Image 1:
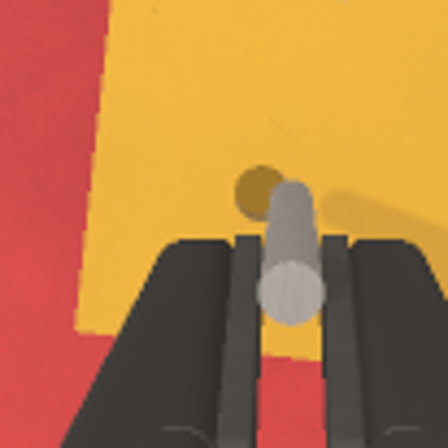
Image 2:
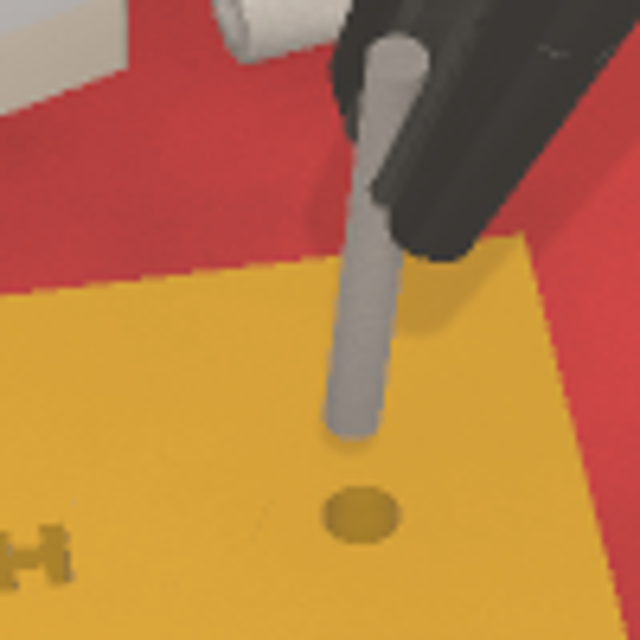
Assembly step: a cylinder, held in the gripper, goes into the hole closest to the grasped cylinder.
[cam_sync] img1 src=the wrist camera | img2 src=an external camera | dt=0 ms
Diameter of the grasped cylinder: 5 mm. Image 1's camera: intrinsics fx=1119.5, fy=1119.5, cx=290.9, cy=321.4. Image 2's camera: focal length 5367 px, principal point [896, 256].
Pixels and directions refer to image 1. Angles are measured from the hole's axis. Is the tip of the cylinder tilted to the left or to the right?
The tip is tilted to the right.
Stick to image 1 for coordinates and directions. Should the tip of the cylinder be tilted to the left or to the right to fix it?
The tip should be tilted to the left.
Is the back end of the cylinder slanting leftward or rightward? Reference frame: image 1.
It slants leftward.
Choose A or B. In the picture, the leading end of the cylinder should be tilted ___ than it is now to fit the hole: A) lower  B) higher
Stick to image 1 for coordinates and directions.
A
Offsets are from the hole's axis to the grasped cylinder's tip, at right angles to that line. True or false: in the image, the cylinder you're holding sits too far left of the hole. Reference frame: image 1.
False
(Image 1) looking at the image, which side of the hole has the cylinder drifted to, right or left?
right
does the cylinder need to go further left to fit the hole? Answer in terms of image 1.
yes
